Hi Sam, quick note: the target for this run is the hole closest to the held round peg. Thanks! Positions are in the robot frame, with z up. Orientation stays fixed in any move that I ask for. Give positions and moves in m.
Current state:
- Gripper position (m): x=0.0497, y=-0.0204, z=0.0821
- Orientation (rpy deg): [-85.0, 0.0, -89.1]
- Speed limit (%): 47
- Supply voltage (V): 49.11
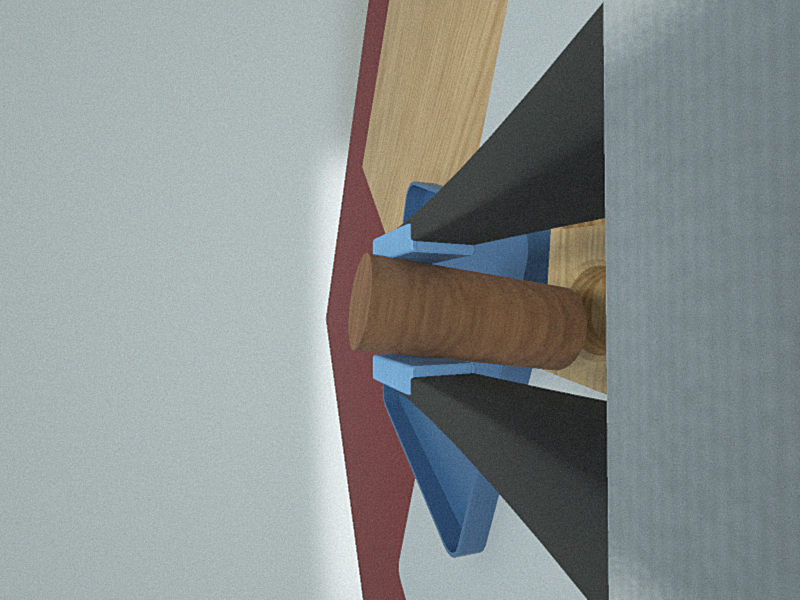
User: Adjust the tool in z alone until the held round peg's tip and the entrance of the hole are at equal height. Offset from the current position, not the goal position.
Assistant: x=0.0000, y=0.0000, z=-0.0164

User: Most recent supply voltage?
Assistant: 49.11 V
